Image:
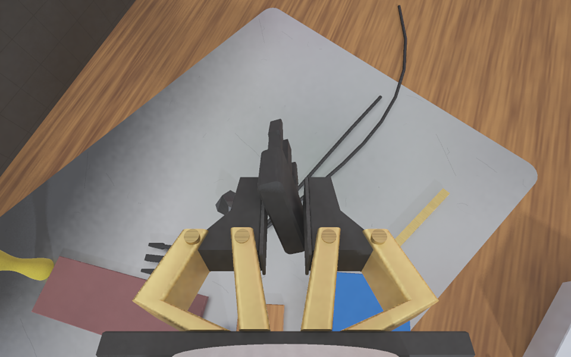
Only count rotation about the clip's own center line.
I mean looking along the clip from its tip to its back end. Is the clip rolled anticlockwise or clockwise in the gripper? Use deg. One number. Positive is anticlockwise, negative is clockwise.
-17
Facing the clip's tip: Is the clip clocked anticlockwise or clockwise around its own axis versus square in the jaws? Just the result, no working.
clockwise
